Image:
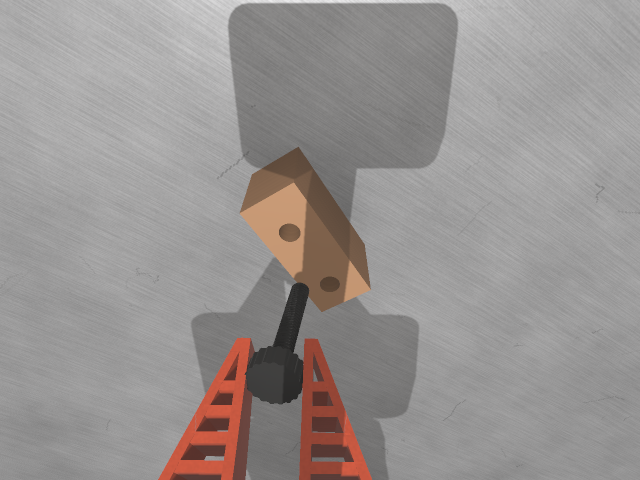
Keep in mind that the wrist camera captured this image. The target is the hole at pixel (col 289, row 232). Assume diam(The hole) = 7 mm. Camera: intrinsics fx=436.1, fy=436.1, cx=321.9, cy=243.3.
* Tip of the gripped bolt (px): (300, 289)
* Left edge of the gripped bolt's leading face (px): (291, 288)
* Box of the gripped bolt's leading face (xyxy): [291, 282, 309, 296]
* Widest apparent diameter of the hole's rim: 22 px
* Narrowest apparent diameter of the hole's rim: 18 px
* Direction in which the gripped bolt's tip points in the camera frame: [0.13, -0.49, 0.86]
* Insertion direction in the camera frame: [0.00, -0.56, 0.83]
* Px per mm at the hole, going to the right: 3.1
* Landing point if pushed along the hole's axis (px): (301, 269)

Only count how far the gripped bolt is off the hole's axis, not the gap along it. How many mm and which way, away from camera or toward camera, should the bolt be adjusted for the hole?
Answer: 14.4 mm toward the camera.

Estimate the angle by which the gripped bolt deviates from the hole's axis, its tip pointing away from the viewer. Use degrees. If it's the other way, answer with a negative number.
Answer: +4

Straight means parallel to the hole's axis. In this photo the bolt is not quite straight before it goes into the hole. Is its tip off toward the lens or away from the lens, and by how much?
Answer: Away from the lens, 4°

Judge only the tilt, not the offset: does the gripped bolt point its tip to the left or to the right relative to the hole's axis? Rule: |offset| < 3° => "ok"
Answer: Right

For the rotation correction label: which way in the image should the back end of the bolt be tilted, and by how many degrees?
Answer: Right, 8°
